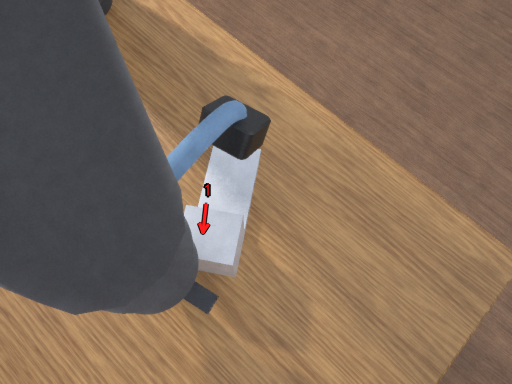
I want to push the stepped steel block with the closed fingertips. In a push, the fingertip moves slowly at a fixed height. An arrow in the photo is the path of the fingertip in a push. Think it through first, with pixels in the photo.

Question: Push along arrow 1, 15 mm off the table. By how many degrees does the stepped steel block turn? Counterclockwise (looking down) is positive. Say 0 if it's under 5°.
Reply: Center of mass: [217, 224]
Path: [206, 204] to [202, 232]
Looking along the push, its line passes 13 mm right of the center of mass.
Pushing on the right turns it counterclockwise.
Answer: 9
